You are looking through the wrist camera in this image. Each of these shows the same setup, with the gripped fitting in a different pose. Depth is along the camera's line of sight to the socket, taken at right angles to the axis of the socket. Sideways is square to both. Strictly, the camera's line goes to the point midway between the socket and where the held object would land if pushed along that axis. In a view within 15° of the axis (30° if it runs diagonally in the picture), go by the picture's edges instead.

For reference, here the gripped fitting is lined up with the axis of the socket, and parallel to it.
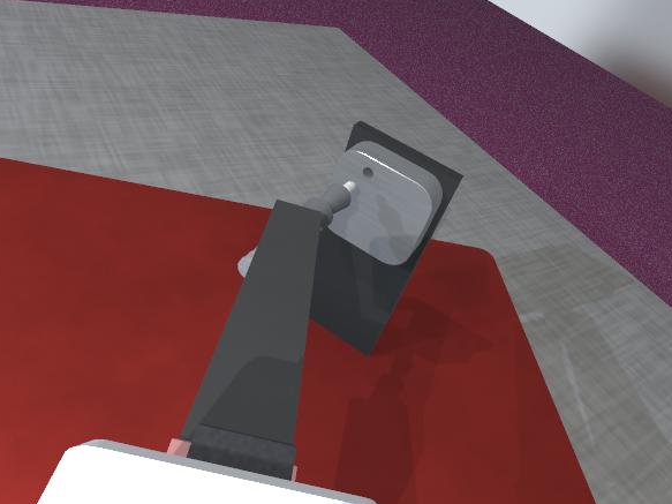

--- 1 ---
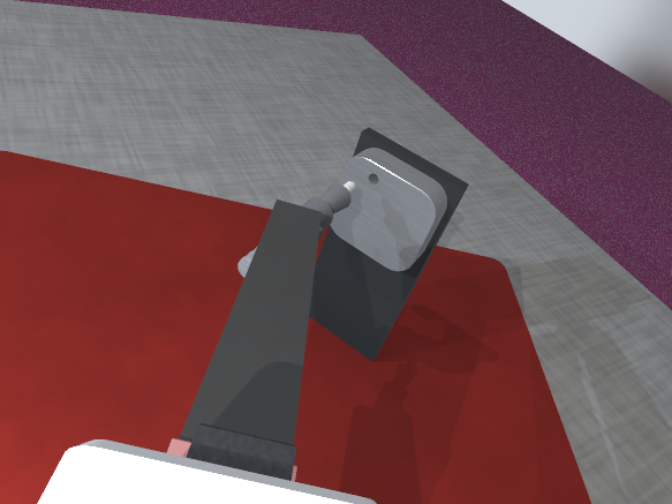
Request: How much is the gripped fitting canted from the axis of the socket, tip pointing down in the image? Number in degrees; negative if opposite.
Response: -3
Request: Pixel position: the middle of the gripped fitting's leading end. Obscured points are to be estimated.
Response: [352, 184]
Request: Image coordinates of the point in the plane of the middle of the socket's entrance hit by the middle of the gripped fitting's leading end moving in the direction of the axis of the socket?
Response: [371, 171]

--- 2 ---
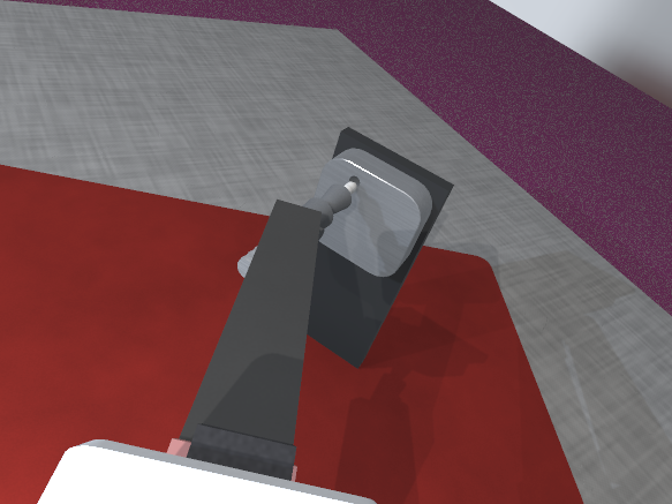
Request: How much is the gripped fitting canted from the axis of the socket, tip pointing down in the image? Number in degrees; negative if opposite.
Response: 0
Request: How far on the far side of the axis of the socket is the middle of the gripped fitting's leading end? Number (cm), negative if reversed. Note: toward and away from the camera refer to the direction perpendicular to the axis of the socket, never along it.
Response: -0.05
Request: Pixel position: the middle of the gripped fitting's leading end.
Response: [353, 185]
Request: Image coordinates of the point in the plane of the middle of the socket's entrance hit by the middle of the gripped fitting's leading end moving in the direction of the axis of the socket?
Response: [356, 183]

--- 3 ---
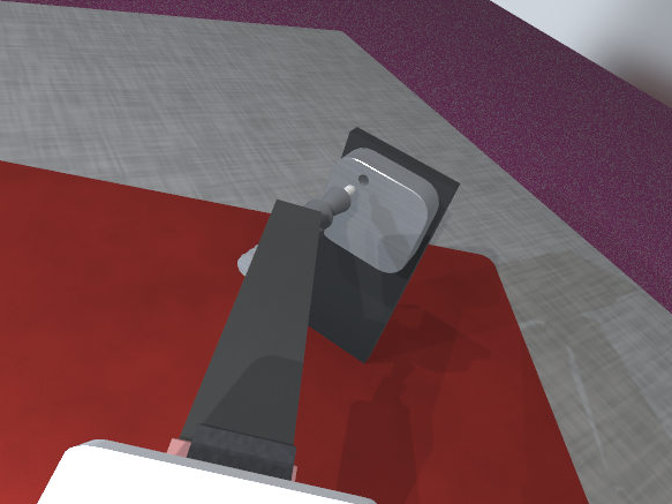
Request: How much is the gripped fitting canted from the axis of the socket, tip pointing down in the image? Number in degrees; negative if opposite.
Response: 1
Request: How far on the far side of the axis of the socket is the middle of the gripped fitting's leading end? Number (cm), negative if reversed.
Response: -0.01
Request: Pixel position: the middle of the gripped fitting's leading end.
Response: [352, 189]
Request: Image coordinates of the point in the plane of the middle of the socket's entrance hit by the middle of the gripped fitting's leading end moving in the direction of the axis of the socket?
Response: [363, 180]

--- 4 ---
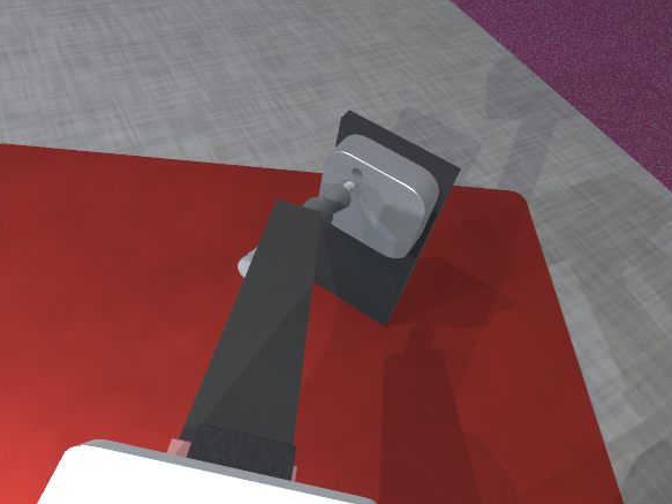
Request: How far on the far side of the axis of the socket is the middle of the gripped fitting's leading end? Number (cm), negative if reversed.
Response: 0.41
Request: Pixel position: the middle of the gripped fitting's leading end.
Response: [352, 184]
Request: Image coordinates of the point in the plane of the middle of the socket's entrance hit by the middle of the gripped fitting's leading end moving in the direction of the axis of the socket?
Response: [356, 181]

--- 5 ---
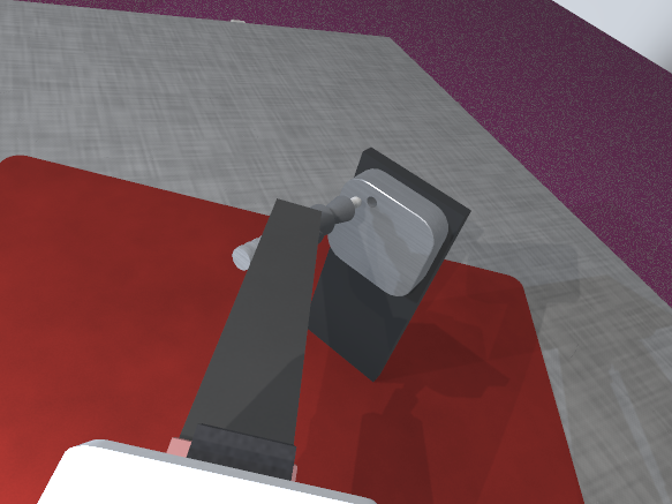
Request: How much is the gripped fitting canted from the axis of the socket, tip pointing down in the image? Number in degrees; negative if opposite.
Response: 4
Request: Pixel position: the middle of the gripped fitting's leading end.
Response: [358, 200]
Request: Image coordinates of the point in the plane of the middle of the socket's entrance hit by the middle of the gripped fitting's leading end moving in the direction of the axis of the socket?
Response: [367, 195]

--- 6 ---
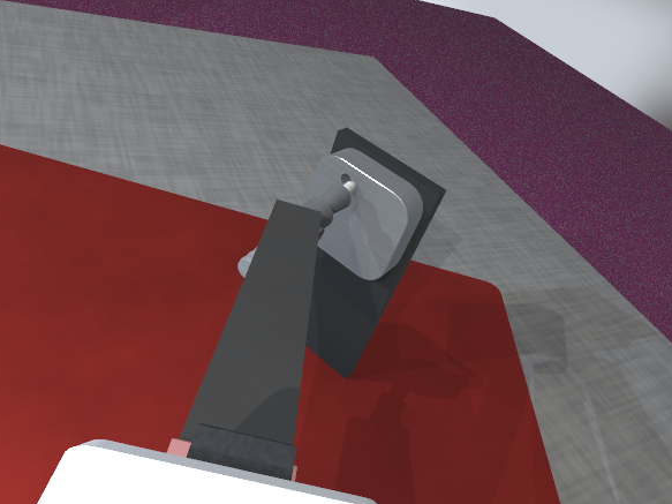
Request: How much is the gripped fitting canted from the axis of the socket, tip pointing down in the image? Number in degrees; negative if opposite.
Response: -7
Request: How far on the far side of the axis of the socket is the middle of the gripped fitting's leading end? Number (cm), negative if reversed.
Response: -0.26
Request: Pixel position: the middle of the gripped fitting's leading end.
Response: [352, 184]
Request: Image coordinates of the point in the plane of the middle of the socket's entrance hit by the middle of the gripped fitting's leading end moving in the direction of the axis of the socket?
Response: [353, 184]

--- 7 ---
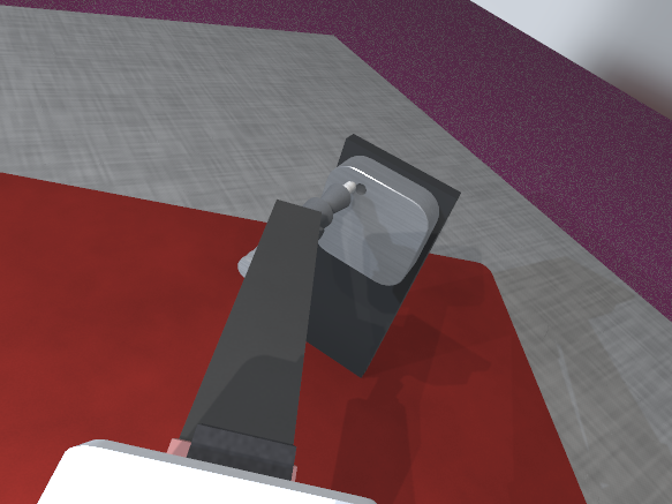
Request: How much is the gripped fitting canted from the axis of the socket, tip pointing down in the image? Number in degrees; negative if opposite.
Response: 0
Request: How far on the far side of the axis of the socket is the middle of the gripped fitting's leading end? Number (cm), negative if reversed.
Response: 0.17
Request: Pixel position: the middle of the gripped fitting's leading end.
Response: [352, 184]
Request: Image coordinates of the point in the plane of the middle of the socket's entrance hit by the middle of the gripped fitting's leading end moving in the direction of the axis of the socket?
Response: [353, 184]
